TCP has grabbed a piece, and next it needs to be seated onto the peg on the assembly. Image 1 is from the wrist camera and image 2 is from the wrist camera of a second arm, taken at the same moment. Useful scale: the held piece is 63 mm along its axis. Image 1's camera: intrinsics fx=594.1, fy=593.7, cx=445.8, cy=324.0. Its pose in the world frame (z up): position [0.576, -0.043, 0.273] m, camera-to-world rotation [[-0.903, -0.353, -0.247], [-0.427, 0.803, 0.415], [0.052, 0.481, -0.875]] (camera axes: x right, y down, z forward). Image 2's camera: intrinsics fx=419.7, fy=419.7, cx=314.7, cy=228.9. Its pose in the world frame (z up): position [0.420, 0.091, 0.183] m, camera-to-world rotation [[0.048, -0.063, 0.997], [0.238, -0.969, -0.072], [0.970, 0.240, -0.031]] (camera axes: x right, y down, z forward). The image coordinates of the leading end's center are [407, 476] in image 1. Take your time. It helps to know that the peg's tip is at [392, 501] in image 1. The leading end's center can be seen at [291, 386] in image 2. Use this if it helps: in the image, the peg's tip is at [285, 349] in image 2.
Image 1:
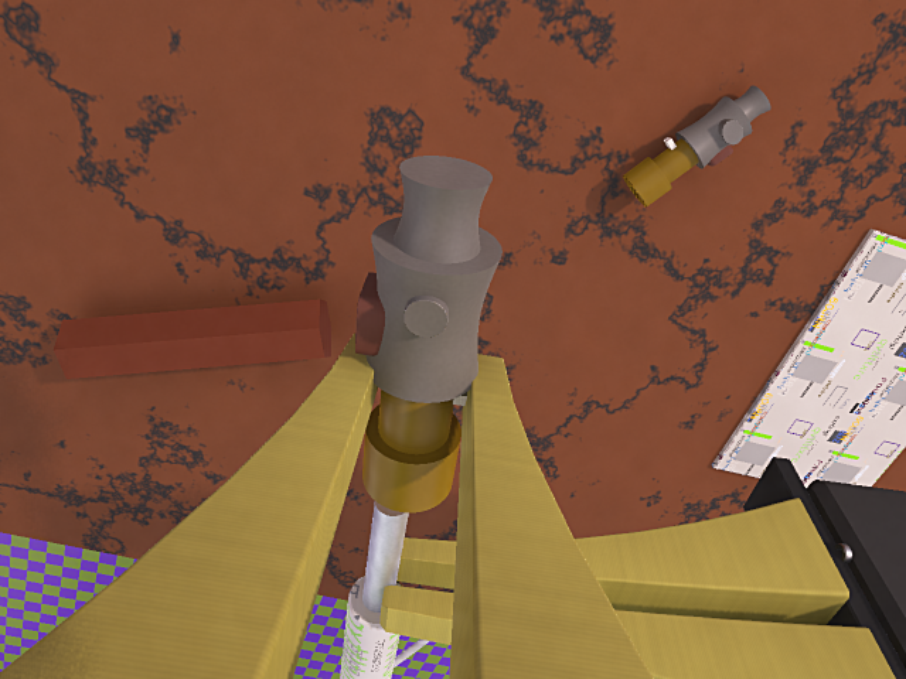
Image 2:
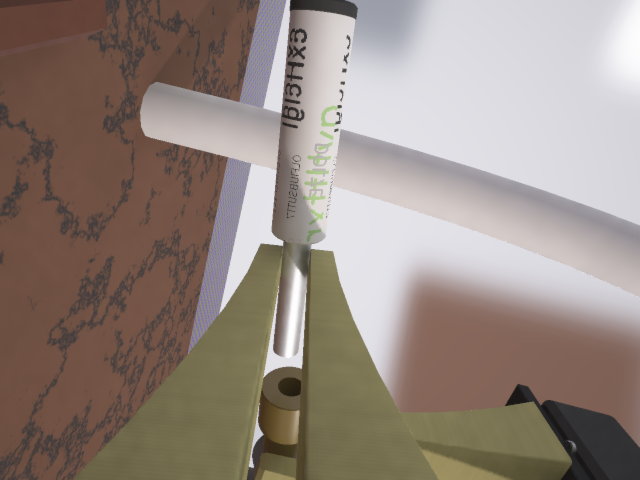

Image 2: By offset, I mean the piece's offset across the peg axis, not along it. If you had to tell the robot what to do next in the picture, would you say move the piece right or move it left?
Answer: I'd say move it left.

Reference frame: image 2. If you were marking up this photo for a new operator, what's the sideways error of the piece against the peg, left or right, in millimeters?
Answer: Right, 2.8 mm

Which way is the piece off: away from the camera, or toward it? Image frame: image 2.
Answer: toward

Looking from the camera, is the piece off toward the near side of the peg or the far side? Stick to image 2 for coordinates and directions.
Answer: Near side

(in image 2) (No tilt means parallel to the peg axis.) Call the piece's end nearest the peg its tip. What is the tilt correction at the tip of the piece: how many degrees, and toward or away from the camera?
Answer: 2° away from the camera
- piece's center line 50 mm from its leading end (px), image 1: [435, 254]
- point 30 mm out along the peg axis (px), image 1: [409, 396]
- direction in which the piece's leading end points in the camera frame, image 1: [-0.12, 0.82, 0.55]
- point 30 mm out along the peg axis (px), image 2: [277, 426]
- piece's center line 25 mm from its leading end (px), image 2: [283, 446]
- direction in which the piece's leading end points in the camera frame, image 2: [0.12, -0.92, -0.38]
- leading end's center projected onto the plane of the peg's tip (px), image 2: [294, 354]
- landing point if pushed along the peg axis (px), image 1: [401, 513]

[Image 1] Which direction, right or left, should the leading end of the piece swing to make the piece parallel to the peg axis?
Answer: left

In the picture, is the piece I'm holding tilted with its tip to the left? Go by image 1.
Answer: No
